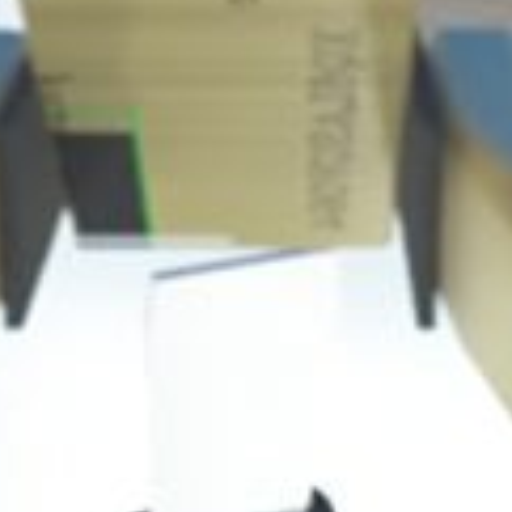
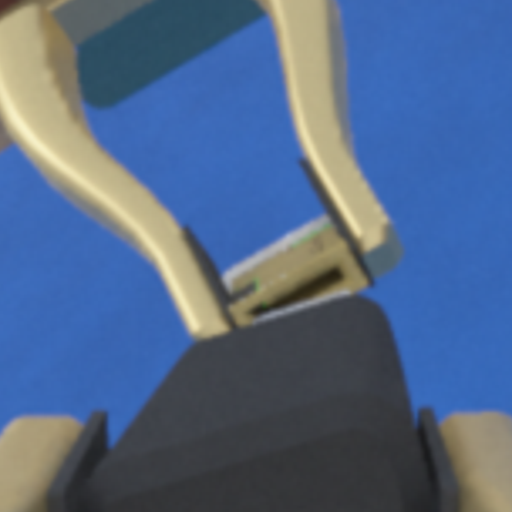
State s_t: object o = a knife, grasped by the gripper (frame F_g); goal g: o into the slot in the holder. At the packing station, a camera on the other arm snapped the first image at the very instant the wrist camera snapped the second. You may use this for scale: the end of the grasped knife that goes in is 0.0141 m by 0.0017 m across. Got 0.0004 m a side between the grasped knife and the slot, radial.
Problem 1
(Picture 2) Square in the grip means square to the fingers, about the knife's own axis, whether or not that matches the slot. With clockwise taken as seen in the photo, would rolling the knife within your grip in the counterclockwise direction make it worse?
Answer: Yes
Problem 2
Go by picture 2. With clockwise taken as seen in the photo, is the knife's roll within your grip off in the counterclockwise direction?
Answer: Yes
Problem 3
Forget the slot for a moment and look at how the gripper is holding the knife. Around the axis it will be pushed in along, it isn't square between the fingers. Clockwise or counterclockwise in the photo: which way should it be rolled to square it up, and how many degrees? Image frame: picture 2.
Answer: clockwise, 17 degrees
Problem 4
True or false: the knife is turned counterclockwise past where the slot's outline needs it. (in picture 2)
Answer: False
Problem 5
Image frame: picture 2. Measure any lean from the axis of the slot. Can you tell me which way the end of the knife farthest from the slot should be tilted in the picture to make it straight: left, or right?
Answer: Right
